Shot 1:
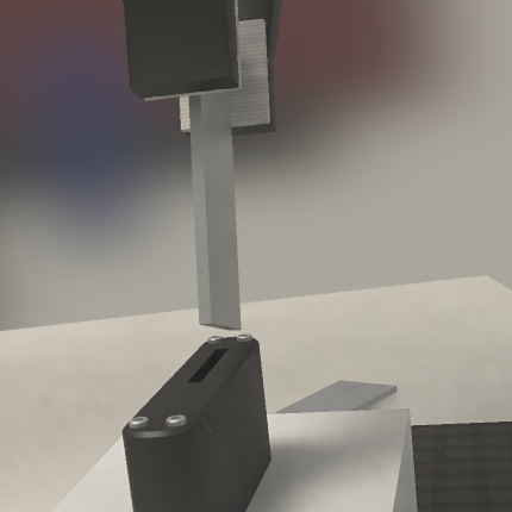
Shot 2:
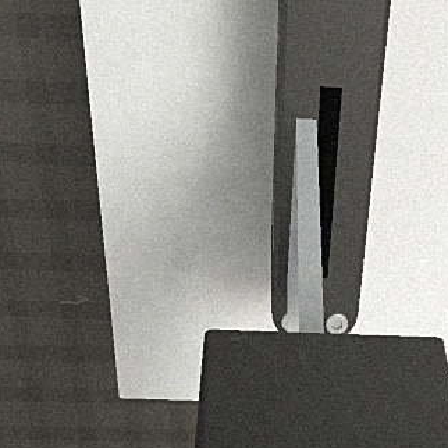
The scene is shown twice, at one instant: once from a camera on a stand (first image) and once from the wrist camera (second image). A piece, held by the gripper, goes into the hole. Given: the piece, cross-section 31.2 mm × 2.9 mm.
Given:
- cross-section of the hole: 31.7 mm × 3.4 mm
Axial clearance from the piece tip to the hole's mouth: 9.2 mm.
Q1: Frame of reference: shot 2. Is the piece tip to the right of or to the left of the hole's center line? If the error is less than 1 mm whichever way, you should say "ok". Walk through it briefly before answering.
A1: Tip at [300, 209], hole at [324, 189]
Gap along the axis ≈ 9.2 mm
Pushed straight in, it lands at [299, 188]
Its miss has a component of 25.1 px left
Scale that way ≈ 6.04 px/mm
Offset = 25.1 / 6.04 = 4.2 mm
Final answer: left
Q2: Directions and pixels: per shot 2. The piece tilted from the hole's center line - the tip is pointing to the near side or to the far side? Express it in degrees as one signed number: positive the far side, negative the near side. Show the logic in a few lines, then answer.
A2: If it were straight, the piece would be seen about 22° from end-on
It's seen about 38° from end-on
Its tail end leans 38 - 22 = 16° to the far side, so its tip points to the near side
Final answer: -16
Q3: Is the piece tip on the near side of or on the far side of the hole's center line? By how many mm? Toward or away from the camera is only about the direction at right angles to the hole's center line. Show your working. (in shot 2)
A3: Shot 2: tip at [300, 209], hole at [324, 189]
Shot 1: tip at [221, 327], hole at [209, 364]
Let g be the gap along the axis, d the offset away from shot 2's camera, and s the offset to the right in shot 2
s ≈ -4.2 mm
In shot 2 it looks 2.4 mm out along the axis: 0.35 g + 0.94 d + 0.04 s = 2.4
In shot 1 it looks 8.6 mm out along the axis: 0.97 g + 0.24 d + 0.03 s = 8.6
Solving: g = 9.2 mm, d = -0.7 mm
Final answer: near side, 0.7 mm
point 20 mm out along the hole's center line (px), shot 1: [199, 285]
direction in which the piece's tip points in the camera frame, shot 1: [0.05, 1.00, -0.04]
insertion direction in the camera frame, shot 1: [0.11, 0.97, 0.23]
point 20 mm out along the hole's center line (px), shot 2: [330, 239]
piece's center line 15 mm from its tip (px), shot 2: [301, 274]
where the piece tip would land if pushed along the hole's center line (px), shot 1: [225, 363]
